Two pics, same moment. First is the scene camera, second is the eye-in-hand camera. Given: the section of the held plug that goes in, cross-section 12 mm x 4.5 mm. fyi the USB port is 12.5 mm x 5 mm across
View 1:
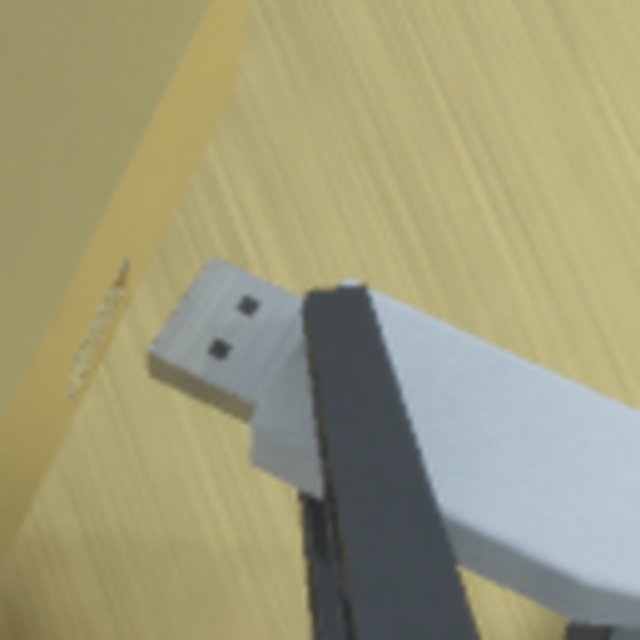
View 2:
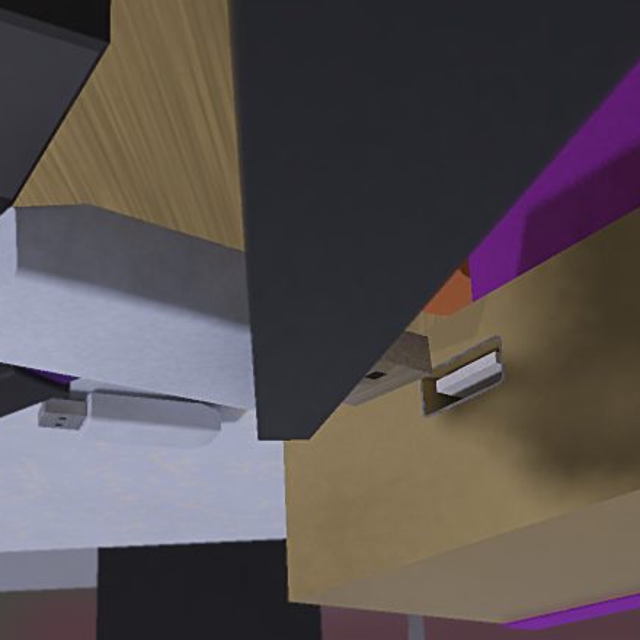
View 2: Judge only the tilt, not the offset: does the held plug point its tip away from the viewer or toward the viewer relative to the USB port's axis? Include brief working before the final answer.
Tip at (391, 372)
30 mm back along its center line: (177, 320)
If it were straight, that would be at (155, 315)
The difference has a component of 19.3 px toward the viewer
At about 4.35 px/mm, that's 19.3 / 4.35 = 4.4 mm
Its back end leans asin(4.4 / 30) = 8° that way, so its tip points away from the viewer
Answer: away

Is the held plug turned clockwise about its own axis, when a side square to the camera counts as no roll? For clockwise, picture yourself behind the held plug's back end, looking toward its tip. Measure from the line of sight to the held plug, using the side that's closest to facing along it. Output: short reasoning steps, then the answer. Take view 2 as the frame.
Across its tip, its midline runs from (389, 354) to (393, 391)
Square to the camera, that would run from (396, 353) to (386, 392)
So it's rolled about 29° anticlockwise
Answer: no

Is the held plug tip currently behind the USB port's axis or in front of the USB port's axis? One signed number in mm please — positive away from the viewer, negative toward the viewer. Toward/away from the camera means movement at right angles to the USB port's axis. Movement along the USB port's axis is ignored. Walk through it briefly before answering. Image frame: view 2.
View 2: tip at (391, 372), USB port at (460, 378)
View 1: tip at (178, 315), USB port at (99, 327)
Let g be the gap along the axis, d the offset away from view 2's camera, and s the offset downward in view 2
s ≈ 1.2 mm
In view 2 it looks 7.6 mm out along the axis: 0.76 g + 0.65 d = 7.6
In view 1 it looks 6.4 mm out along the axis: 0.98 g + 0.15 d - 0.09 s = 6.4
Solving: g = 5.9 mm, d = 4.8 mm
Answer: 4.8
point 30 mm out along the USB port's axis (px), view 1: (410, 444)
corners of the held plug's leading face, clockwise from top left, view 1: (211, 253), (211, 280), (146, 377), (145, 351)
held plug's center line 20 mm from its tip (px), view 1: (373, 407)
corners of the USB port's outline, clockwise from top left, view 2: (422, 376), (498, 336), (502, 380), (425, 416)
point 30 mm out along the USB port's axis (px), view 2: (231, 321)
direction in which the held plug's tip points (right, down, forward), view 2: [0.77, 0.10, 0.62]
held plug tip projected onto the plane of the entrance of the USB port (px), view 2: (431, 382)
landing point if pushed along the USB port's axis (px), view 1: (119, 293)
